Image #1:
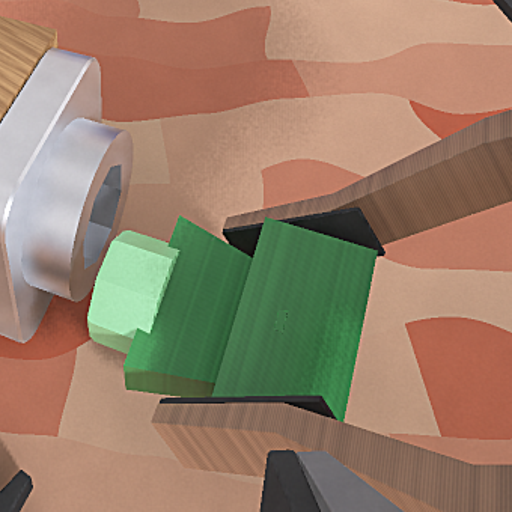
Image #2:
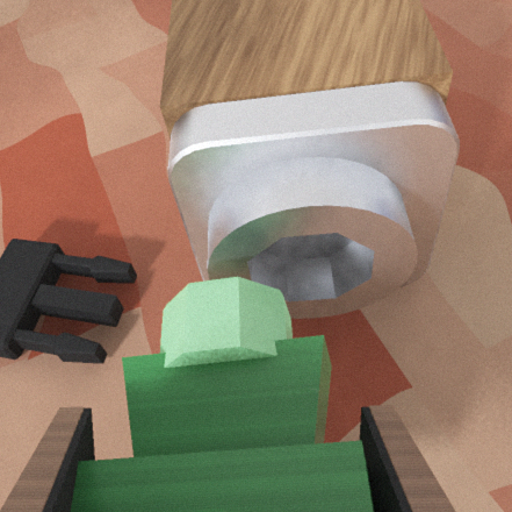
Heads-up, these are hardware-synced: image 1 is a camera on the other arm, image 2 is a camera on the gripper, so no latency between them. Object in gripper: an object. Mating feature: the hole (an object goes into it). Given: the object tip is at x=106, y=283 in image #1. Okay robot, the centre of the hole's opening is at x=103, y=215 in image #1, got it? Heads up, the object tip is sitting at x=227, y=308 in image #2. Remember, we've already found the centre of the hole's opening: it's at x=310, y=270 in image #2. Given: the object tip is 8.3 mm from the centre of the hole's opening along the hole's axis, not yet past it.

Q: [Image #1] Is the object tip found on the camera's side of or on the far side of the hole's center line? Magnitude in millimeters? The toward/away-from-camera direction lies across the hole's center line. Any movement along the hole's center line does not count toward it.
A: 10 mm to the camera's side
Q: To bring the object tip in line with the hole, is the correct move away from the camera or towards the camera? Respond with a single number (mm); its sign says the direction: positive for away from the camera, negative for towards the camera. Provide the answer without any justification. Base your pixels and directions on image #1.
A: 10
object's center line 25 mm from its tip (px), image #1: x=205, y=318
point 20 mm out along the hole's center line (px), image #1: x=175, y=238
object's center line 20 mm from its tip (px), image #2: x=228, y=401
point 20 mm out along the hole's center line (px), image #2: x=321, y=355
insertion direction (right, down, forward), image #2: [0.00, -0.75, 0.66]
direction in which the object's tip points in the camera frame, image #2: [0.00, -0.75, 0.66]
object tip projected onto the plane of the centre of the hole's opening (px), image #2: x=227, y=275
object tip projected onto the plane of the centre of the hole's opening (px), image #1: x=76, y=271
